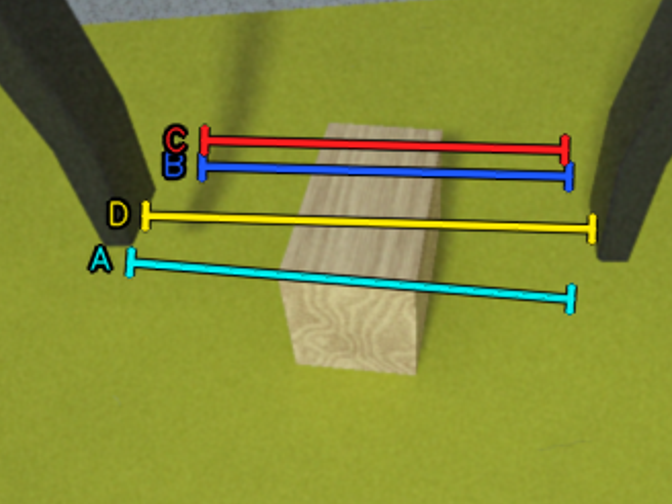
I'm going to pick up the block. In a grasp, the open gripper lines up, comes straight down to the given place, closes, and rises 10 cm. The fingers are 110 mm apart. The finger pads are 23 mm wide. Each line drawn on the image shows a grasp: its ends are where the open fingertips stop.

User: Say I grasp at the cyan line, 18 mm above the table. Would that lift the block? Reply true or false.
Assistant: true
